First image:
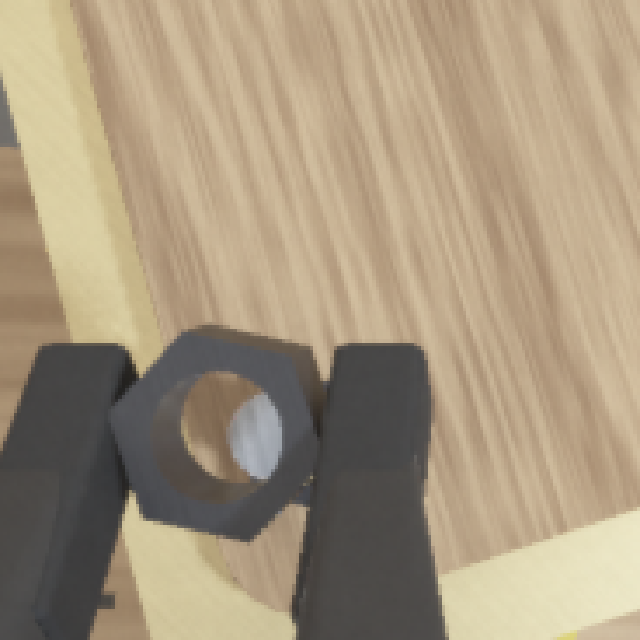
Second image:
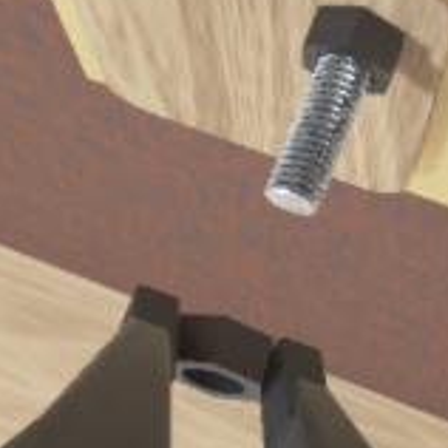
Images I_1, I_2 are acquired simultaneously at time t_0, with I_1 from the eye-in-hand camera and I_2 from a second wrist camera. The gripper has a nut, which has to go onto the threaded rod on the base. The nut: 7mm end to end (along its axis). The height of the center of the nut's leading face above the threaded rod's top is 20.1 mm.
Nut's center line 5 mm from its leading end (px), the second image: x=217, y=368
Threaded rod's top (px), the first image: x=273, y=434
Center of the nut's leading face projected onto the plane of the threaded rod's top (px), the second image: x=282, y=200
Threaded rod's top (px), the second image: x=290, y=203
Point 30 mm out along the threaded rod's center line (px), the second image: x=206, y=406
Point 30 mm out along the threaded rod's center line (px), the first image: x=197, y=419
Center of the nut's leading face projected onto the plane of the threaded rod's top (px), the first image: x=285, y=431
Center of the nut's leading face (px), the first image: x=242, y=422
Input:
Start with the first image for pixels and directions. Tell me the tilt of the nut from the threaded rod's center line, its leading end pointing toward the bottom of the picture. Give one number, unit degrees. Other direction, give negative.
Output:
-11.1
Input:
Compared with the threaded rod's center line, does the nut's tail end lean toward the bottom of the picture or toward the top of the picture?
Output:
Down
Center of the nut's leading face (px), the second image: x=227, y=334
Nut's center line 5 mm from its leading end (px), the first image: x=223, y=433
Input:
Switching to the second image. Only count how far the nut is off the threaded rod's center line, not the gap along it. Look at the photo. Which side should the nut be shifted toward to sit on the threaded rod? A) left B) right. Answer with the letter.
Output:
B
